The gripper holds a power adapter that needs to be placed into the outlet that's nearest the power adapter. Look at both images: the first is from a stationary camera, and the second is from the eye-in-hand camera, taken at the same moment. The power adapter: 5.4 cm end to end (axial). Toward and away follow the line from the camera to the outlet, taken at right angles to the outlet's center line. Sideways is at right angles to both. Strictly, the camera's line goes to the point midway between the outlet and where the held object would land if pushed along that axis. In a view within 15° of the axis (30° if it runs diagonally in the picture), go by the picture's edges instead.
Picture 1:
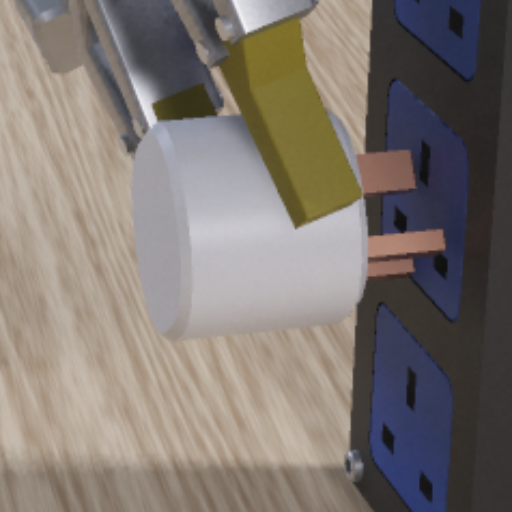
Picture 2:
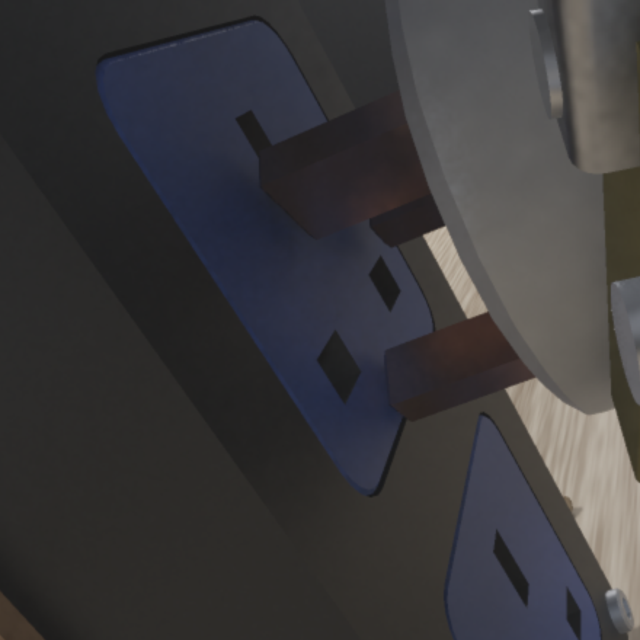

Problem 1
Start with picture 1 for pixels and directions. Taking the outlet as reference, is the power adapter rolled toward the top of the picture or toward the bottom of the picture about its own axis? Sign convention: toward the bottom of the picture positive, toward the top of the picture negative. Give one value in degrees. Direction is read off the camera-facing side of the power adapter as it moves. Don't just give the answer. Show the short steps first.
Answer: Across its tip, its midline runs from (409, 151) to (427, 263)
Matched to the outlet, that would run from (420, 153) to (416, 260)
So it's rolled about 35° toward the top of the picture
Answer: -35
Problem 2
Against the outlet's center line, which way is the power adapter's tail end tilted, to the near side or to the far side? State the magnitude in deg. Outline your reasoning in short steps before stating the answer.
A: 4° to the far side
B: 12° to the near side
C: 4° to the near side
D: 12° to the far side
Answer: If it were straight, the power adapter would be seen about 69° from end-on
It's seen about 73° from end-on
Its tail end leans 73 - 69 = 4° to the far side, so its tip points to the near side
Answer: A
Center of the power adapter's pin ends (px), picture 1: (418, 207)
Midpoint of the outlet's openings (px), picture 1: (422, 198)
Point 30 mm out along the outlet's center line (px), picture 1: (278, 211)
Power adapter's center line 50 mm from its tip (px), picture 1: (172, 232)
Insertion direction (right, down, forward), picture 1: [0.97, -0.09, 0.23]
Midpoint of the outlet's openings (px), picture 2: (313, 233)
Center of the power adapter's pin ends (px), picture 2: (332, 246)
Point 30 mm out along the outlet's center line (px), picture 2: (607, 99)
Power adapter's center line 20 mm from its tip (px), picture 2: (525, 168)
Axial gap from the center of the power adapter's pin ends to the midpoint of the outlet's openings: 0.9 mm
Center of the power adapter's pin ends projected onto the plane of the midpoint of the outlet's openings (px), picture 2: (324, 250)
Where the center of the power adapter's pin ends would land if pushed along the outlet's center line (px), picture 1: (422, 207)
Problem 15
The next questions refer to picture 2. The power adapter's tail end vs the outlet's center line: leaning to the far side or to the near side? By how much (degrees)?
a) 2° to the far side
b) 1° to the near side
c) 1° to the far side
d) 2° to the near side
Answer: d
